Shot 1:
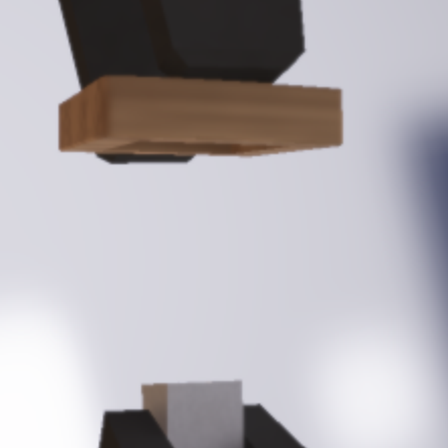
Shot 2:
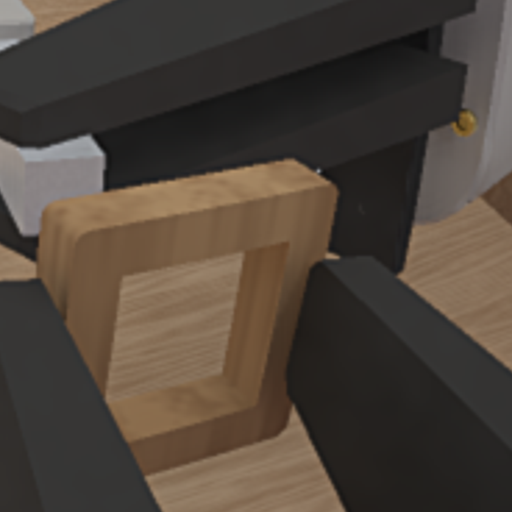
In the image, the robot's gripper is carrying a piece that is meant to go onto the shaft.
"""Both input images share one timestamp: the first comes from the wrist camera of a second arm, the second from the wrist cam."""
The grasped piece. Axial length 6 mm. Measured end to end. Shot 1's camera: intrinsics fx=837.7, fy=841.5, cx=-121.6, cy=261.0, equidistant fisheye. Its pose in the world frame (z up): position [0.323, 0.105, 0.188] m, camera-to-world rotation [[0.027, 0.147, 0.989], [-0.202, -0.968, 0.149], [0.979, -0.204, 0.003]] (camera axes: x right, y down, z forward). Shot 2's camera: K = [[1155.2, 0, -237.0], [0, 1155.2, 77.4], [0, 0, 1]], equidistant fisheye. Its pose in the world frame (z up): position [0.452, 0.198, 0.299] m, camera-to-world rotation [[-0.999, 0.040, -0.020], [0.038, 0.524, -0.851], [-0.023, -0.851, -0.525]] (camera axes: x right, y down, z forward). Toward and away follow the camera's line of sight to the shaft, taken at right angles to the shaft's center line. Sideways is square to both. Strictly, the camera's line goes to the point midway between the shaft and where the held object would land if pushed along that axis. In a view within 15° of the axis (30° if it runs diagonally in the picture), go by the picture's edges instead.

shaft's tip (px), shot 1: (190, 382)
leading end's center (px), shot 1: (190, 148)
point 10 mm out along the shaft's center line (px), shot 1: (188, 296)
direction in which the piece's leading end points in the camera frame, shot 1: [0.00, 1.00, 0.07]
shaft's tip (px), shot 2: (63, 196)
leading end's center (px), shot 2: (159, 314)
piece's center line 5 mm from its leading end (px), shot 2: (188, 340)
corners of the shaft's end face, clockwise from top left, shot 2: (25, 162), (104, 155), (99, 228), (22, 235)
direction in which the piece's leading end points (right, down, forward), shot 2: [-0.25, -0.32, 0.91]
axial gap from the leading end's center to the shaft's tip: 27.3 mm
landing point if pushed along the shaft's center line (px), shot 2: (80, 188)
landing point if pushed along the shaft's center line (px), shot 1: (202, 381)
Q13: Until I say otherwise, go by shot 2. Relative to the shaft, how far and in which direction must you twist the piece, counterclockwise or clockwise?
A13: Twist it 2° counterclockwise.
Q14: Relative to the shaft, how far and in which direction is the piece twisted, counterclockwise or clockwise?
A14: It's twisted 2° clockwise.
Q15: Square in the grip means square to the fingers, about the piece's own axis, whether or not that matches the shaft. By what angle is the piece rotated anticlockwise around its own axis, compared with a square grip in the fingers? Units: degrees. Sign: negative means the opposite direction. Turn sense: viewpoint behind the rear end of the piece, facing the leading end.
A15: 0
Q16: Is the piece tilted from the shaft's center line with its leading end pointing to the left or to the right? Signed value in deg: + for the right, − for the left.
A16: -11
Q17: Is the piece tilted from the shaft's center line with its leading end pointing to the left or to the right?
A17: left
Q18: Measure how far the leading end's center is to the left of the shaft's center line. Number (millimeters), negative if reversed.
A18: -2.1
